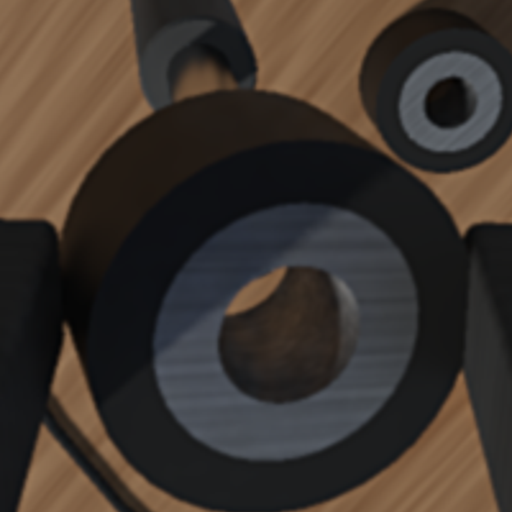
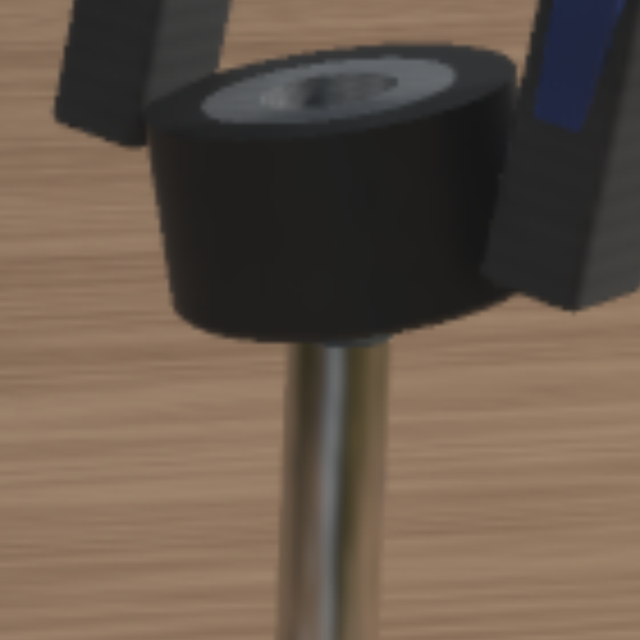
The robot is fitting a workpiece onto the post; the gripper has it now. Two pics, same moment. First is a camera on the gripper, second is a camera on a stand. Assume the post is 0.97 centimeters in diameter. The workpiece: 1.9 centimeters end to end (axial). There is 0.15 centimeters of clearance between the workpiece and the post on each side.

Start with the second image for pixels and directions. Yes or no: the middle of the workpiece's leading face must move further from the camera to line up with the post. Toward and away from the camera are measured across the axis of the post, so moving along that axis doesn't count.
yes

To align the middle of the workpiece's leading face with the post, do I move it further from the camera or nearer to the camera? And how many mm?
2 mm further

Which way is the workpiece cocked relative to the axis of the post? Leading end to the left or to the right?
right

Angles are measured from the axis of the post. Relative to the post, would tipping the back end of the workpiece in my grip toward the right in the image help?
Yes
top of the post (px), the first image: (245, 239)
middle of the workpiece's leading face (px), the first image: (229, 255)
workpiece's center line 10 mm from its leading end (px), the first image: (259, 294)
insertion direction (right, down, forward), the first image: [-0.13, -0.36, 0.92]
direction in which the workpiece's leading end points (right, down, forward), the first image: [-0.29, -0.28, 0.92]
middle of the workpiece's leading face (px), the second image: (358, 289)
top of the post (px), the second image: (339, 332)
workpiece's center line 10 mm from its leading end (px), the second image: (342, 184)
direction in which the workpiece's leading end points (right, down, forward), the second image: [0.17, 0.98, 0.12]
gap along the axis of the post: 5 mm
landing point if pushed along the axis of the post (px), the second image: (356, 338)
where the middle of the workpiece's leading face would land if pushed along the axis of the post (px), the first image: (224, 234)

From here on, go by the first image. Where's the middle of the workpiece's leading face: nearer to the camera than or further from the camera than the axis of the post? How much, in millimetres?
1 mm nearer

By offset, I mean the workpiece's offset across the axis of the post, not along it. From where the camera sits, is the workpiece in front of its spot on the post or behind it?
in front
